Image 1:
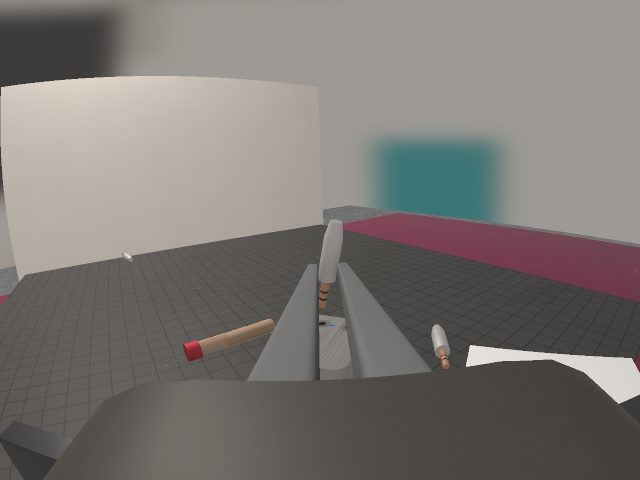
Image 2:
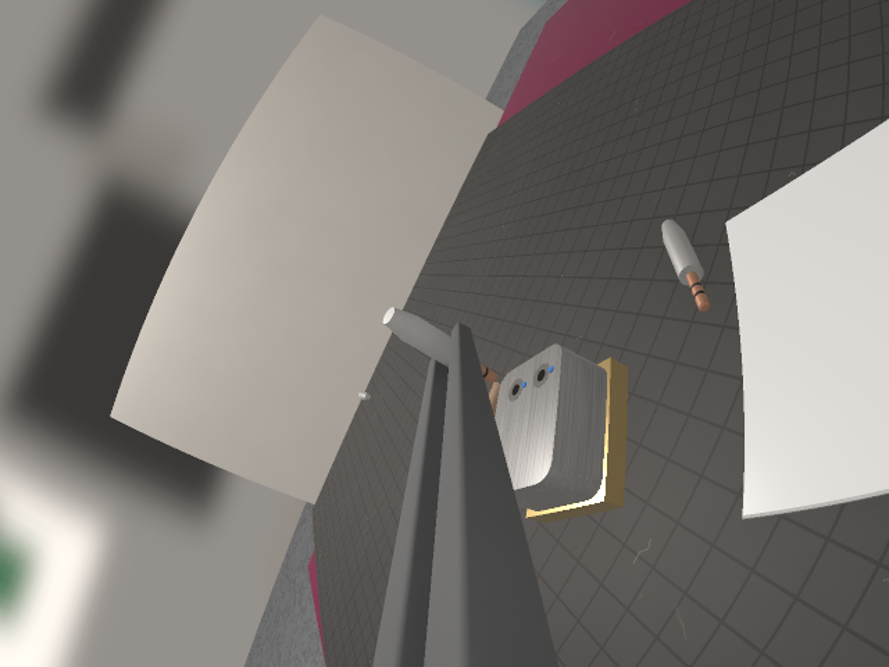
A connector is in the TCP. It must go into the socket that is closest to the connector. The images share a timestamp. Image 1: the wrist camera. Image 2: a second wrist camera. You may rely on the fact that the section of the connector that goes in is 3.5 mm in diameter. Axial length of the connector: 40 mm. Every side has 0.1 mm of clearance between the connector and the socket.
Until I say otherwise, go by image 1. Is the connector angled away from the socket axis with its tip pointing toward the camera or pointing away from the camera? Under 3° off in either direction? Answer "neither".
away
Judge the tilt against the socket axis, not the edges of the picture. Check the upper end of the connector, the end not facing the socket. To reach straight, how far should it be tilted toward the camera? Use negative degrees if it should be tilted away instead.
-6.5°
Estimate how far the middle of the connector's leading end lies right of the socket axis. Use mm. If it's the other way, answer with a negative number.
0.0
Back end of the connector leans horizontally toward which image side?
Right
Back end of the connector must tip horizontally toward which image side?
Left
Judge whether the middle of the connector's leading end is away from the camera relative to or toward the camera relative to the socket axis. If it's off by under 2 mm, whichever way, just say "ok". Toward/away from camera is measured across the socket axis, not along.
ok
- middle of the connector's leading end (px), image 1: (321, 306)
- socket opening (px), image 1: (322, 323)
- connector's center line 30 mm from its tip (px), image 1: (332, 244)
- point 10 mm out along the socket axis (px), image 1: (321, 303)
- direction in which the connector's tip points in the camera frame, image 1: [-0.15, 0.93, 0.32]
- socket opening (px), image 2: (515, 389)
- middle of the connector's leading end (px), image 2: (494, 378)
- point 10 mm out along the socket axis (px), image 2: (489, 377)
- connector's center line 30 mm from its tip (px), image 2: (417, 332)
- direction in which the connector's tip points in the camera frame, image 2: [0.75, 0.46, 0.48]
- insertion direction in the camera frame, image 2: [0.86, 0.41, 0.30]
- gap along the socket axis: 8.1 mm
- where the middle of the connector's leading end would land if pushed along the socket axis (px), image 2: (515, 388)
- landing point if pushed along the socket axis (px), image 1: (322, 323)
